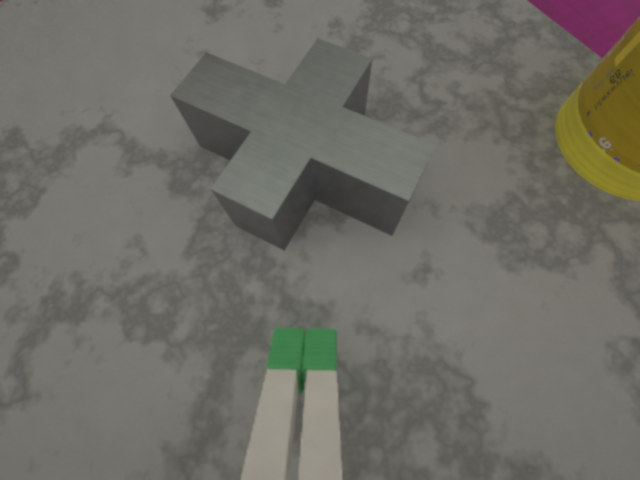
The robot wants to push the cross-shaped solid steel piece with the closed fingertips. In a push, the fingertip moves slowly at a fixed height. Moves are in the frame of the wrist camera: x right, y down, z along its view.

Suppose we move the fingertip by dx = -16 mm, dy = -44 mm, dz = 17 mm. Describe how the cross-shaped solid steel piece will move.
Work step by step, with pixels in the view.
The push goes from (305, 342) to (264, 208).
In the view, it goes mostly up.
The center of mass is at (300, 145). Projected to the push's height, it's at (301, 149).
The push's line passes left of the center of mass.
Pushing up, left of the center of mass, turns it clockwise.
Answer: It slides, and turns clockwise by about 10° (seen from above).
